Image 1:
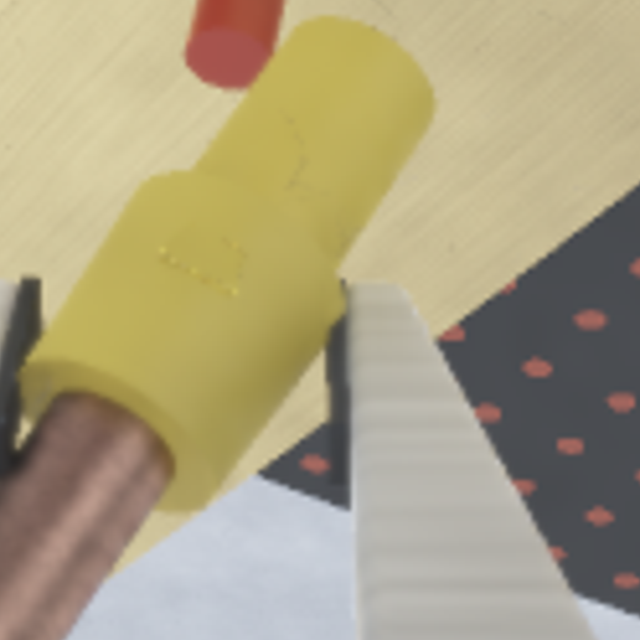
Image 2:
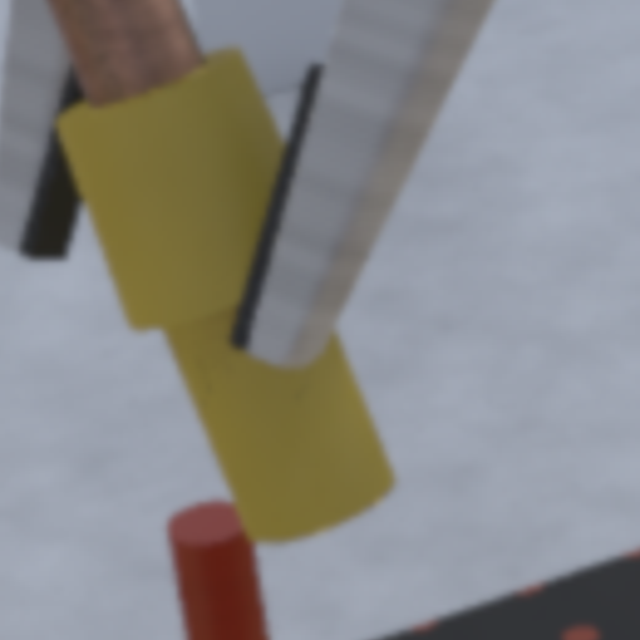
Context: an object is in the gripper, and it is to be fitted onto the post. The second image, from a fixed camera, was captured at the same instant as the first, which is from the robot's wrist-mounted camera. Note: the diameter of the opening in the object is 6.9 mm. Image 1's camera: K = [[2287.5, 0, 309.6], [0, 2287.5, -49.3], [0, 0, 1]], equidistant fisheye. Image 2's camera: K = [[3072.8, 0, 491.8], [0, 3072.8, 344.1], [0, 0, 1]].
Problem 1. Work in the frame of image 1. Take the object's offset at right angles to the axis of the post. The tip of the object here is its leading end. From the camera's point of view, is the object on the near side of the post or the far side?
The near side.
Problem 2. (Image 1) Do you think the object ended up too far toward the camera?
Yes
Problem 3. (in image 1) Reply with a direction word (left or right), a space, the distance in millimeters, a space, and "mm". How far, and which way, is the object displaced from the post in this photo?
right 10 mm
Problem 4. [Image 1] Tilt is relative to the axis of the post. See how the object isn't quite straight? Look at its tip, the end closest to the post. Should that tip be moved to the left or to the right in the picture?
Left
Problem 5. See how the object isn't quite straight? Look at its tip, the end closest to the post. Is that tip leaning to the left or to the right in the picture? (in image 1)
Right
